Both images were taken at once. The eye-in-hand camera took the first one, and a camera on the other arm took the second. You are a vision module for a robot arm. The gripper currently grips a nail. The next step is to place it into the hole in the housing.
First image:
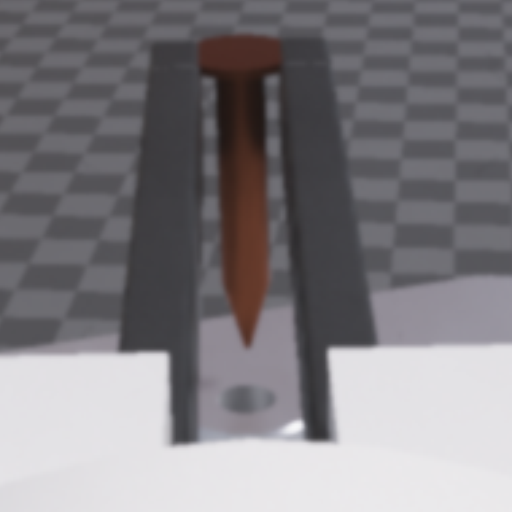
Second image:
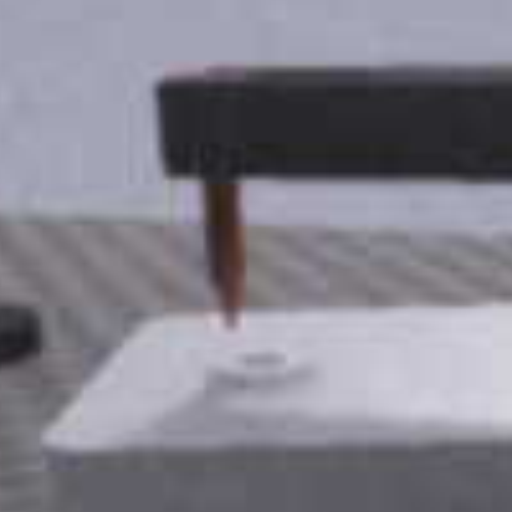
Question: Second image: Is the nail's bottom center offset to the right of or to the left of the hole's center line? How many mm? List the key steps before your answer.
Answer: Bottom at (232, 330), hole at (261, 360)
Gap along the axis ≈ 3.8 mm
Pushed straight in, it lands at (234, 358)
Its miss has a component of 26.8 px to the left
Scale that way ≈ 7.66 px/mm
Offset = 26.8 / 7.66 = 3.5 mm
Final answer: 3.5 mm left

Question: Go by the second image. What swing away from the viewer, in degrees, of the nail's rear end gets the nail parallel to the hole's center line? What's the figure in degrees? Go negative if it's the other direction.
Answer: 0

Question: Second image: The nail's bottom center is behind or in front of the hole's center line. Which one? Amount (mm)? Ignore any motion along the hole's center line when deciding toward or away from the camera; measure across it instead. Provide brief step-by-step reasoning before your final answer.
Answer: The second image: bottom at (232, 330), hole at (261, 360)
The first image: bottom at (247, 346), hole at (246, 398)
Let g be the gap along the axis, d the offset away from the second image's camera, and s the offset to the right in the second image
s ≈ -3.5 mm
In the second image it looks 4.1 mm out along the axis: 0.98 g + 0.22 d = 4.1
In the first image it looks 0.3 mm across the axis (right is positive): 0.9 d + 0.44 s = 0.3
Solving: g = 3.7 mm, d = 2.0 mm
Final answer: 2.0 mm behind
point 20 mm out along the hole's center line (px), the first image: (241, 217)
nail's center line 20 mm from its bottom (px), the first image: (242, 165)
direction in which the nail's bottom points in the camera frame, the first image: [0.04, 0.94, 0.34]
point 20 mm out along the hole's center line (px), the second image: (249, 204)
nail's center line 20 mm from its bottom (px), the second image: (219, 172)
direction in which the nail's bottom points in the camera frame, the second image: [0.04, 0.92, 0.40]
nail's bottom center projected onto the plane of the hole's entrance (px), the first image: (248, 379)

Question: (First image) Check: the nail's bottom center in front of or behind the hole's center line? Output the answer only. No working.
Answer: behind
